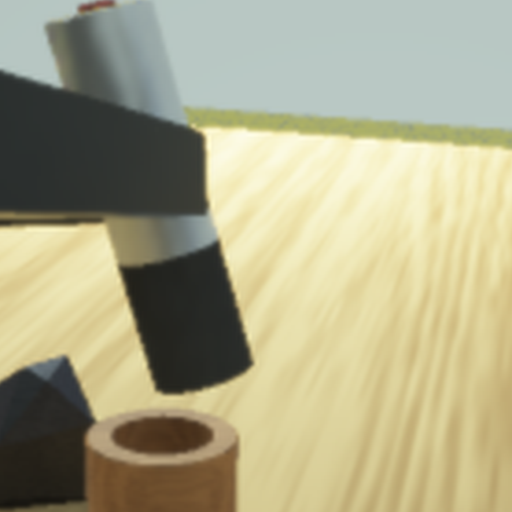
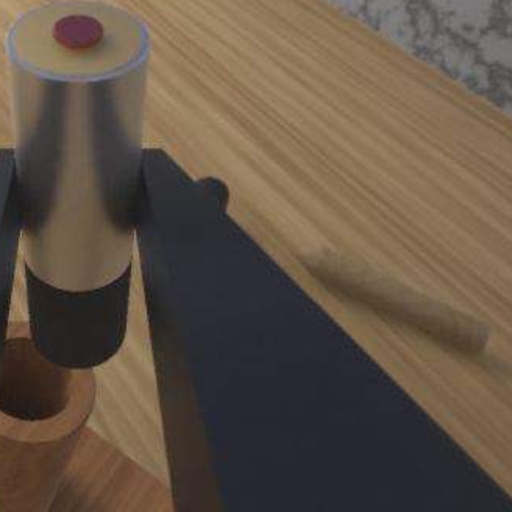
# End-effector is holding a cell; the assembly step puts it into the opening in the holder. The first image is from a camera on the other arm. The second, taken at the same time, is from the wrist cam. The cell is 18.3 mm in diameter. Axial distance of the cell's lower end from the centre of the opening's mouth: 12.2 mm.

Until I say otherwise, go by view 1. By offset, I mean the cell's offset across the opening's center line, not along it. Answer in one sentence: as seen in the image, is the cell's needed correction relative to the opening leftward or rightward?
Its needed correction is leftward.

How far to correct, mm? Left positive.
8 mm

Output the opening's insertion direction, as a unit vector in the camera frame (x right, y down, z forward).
[-0.05, 0.93, 0.37]

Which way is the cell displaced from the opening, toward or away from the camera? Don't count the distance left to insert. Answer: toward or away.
toward

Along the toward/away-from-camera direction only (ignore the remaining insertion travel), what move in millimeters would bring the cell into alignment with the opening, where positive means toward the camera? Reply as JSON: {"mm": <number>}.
{"mm": -2}

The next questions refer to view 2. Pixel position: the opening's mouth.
(27, 376)

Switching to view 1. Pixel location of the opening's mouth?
(162, 434)

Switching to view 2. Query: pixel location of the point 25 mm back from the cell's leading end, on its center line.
(78, 241)

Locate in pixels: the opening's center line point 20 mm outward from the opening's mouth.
(51, 307)

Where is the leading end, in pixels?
(78, 326)

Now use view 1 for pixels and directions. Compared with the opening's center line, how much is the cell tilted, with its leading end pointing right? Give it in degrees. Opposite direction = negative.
15

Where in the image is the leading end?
(204, 377)

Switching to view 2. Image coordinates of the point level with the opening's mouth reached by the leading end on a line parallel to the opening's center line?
(62, 366)

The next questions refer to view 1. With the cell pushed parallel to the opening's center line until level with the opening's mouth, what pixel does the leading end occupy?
(204, 439)

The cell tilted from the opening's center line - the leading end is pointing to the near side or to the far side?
Near side
